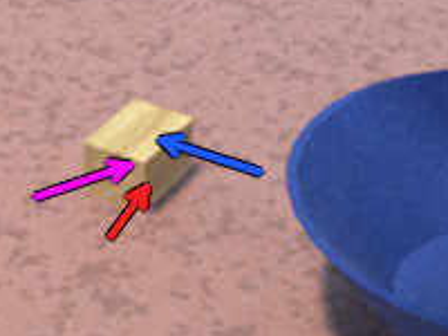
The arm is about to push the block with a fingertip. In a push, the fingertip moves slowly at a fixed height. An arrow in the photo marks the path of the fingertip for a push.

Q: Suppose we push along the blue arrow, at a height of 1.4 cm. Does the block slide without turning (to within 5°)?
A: No.
